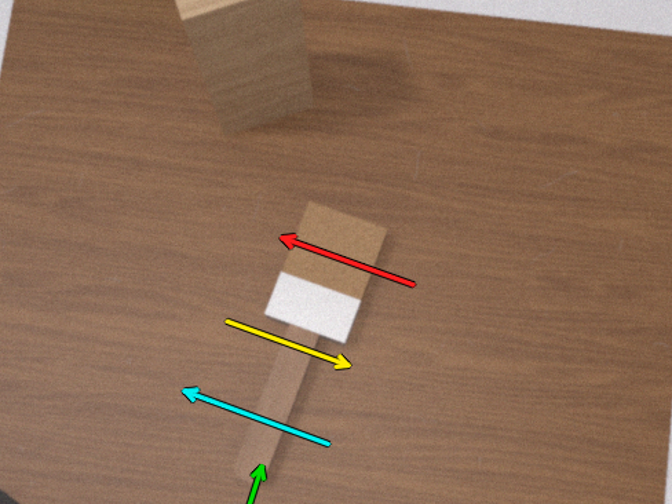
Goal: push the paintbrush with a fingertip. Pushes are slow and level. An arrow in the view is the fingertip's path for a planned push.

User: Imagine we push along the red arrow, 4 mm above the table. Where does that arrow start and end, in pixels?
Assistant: From [413, 284] to [282, 237]

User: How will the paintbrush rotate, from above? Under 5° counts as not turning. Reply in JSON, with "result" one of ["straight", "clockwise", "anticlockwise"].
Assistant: {"result": "anticlockwise"}
